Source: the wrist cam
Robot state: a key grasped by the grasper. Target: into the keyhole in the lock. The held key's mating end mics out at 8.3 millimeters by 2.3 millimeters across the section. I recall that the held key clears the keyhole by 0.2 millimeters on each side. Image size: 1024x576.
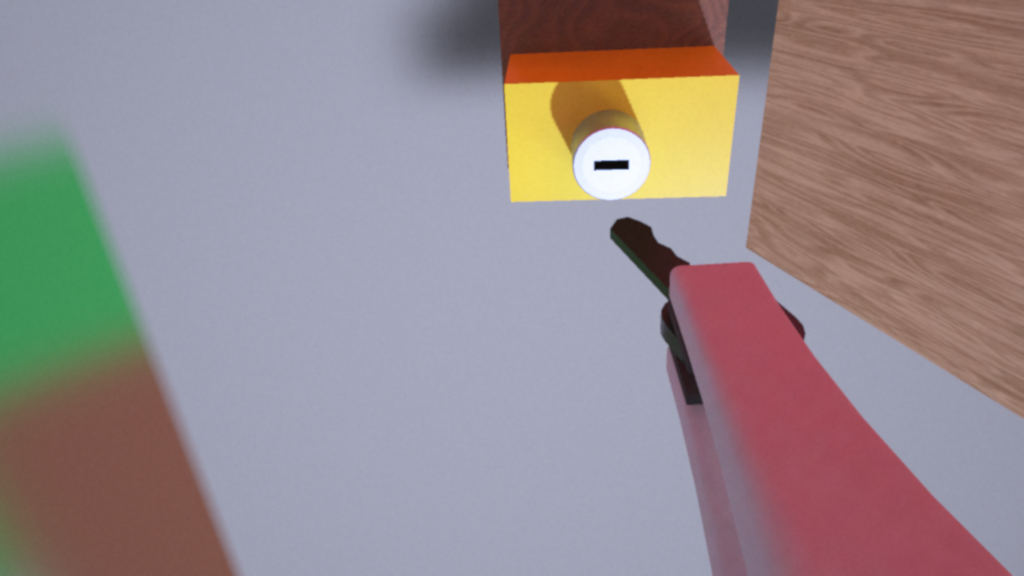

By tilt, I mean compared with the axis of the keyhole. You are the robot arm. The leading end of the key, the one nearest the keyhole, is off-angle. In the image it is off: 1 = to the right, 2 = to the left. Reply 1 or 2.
2

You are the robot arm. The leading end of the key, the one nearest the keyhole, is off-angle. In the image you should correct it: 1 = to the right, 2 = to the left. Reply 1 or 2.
1

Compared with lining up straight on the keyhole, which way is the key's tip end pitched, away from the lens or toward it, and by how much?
Toward the lens, 7°
